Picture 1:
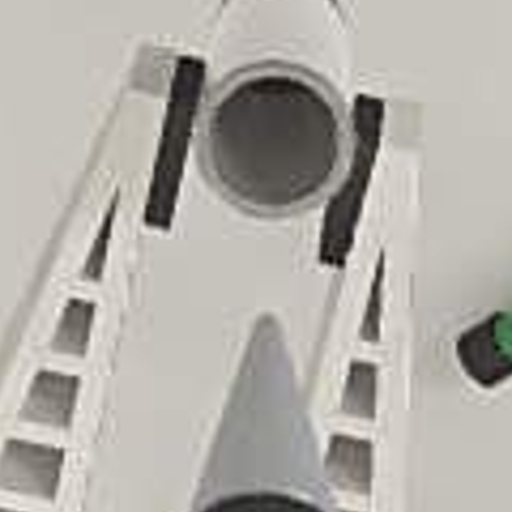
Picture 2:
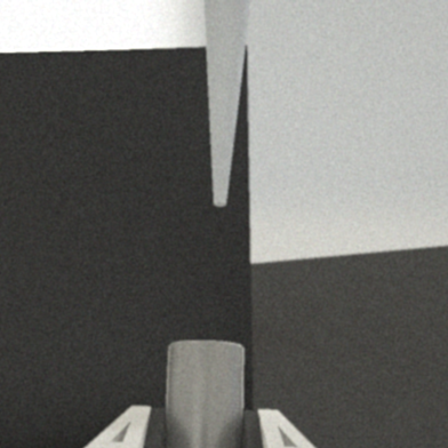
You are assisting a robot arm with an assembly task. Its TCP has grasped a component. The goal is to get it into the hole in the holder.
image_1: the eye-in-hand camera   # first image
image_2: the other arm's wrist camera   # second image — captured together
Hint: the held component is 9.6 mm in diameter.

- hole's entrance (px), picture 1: (273, 141)
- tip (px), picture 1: (266, 326)
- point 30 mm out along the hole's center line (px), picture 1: (269, 230)
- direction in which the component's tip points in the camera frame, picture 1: [0.02, -0.22, 0.97]
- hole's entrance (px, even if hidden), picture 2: (206, 345)
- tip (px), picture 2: (219, 204)
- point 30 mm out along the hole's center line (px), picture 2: (210, 179)
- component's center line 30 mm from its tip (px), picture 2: (225, 40)
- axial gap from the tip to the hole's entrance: 22.1 mm
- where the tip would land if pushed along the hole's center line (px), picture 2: (216, 338)
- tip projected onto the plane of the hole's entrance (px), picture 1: (270, 251)
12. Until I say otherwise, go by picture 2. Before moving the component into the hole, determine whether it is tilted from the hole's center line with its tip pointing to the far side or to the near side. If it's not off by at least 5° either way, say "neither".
neither
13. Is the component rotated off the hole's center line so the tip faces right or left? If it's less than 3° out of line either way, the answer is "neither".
neither
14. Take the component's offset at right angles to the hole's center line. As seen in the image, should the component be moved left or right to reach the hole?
Left
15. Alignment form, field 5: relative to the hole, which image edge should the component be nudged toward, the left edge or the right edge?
Left edge
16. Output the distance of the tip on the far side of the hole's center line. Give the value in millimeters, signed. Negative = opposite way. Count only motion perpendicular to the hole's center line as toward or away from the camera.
-8.6
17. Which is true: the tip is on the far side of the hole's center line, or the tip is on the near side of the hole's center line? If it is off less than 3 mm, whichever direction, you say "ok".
near side
